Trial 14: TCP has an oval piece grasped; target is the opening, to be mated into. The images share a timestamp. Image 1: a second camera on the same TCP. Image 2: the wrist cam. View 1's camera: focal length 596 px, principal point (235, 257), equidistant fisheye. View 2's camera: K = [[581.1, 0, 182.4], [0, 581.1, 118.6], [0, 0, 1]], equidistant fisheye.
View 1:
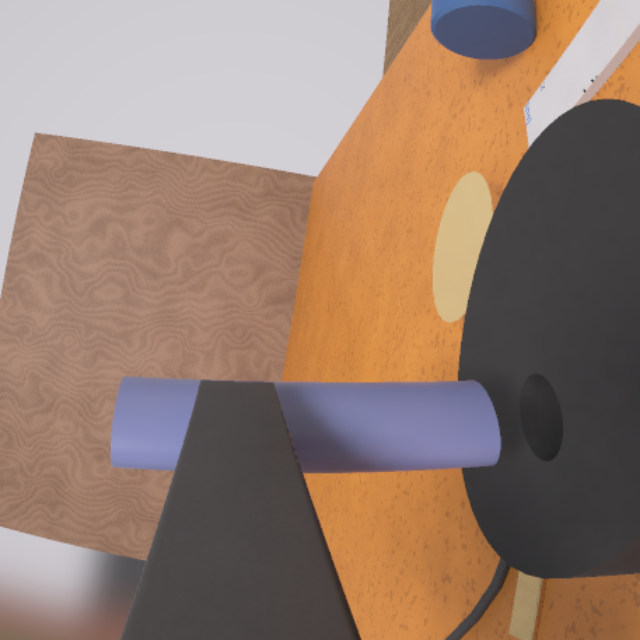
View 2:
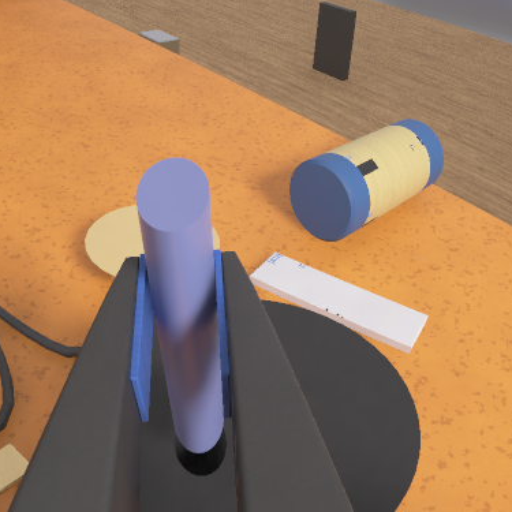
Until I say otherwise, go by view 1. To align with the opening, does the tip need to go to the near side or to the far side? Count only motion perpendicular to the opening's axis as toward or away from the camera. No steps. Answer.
far side
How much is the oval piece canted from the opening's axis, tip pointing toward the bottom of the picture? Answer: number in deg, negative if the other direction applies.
-8
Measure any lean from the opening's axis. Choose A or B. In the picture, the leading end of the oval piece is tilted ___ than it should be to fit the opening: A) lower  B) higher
B
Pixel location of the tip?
(481, 421)
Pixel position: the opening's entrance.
(540, 415)
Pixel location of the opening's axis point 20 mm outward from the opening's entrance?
(472, 408)
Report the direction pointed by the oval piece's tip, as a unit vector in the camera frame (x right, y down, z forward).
[1.00, 0.03, 0.02]
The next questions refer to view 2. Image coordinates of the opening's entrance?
(200, 441)
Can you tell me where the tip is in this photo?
(198, 416)
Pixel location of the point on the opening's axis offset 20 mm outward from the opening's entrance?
(203, 405)
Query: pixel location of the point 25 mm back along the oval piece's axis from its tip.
(193, 370)
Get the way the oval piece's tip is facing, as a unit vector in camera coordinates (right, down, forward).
[0.08, 0.87, 0.48]
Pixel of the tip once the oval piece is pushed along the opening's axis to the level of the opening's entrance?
(195, 447)
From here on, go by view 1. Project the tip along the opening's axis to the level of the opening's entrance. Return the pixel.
(540, 427)
